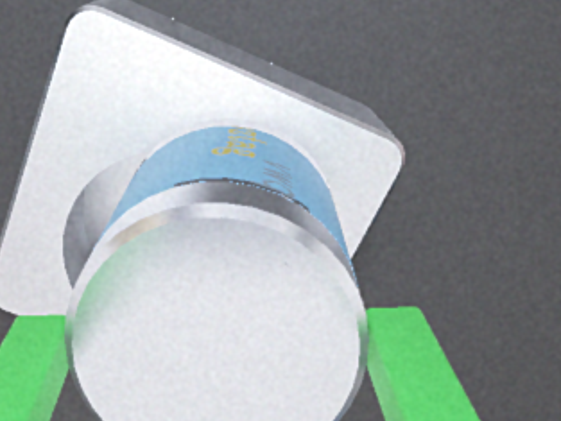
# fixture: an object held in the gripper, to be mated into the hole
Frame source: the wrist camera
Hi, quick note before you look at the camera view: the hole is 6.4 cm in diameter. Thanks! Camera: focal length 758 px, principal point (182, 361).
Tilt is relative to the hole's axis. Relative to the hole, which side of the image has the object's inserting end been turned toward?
Right

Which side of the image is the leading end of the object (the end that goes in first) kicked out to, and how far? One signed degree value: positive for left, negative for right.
-2.3°

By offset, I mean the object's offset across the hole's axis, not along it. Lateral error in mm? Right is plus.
17.4 mm

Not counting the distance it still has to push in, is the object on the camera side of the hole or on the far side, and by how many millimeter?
On the camera side, 14.3 mm.

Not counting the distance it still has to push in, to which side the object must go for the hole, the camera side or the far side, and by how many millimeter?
To the far side, 14.3 mm.

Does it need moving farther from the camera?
Yes.
